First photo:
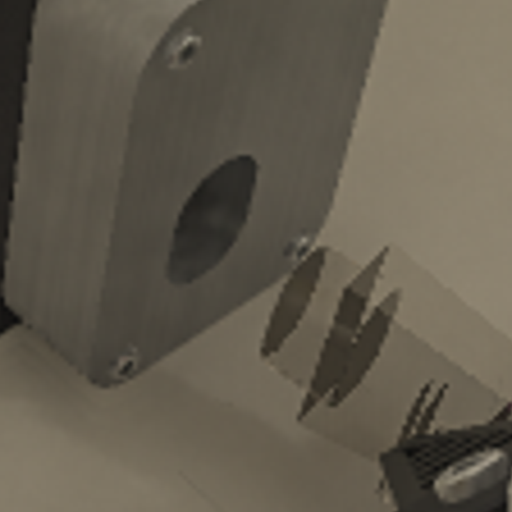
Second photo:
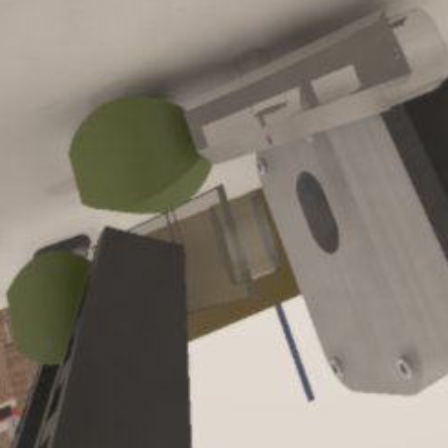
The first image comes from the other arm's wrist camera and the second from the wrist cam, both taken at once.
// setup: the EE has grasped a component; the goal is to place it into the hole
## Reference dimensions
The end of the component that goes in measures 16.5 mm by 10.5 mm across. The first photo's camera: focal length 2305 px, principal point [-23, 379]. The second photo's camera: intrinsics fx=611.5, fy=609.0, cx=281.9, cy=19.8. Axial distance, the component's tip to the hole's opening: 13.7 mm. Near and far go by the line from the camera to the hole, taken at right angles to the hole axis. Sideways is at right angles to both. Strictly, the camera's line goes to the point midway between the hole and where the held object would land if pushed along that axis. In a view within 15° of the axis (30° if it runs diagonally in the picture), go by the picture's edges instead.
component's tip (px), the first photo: [293, 302]
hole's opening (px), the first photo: [212, 221]
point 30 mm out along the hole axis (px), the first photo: [411, 387]
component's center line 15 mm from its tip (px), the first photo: [408, 377]
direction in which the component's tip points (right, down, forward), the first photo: [-0.77, -0.54, 0.33]
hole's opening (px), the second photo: [316, 212]
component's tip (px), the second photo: [264, 229]
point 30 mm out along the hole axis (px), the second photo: [192, 261]
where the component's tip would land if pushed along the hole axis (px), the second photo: [317, 208]
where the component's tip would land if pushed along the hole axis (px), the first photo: [205, 228]

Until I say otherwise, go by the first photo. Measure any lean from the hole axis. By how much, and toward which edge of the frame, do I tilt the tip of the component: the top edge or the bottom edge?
6.8° toward the top edge

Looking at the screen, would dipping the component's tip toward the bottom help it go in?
No

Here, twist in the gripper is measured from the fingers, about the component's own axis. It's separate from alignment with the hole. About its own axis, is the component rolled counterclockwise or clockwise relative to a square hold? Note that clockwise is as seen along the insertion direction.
clockwise

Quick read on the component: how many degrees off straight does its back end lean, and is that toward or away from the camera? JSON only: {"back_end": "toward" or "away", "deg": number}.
{"back_end": "away", "deg": 7.4}

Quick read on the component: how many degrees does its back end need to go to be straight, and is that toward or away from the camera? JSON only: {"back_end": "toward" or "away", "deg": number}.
{"back_end": "toward", "deg": 7.4}

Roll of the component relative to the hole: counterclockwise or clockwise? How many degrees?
2.5° clockwise

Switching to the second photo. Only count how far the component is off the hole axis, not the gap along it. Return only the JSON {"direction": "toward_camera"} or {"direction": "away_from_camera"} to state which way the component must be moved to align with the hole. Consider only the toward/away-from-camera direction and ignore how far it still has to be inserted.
{"direction": "away_from_camera"}
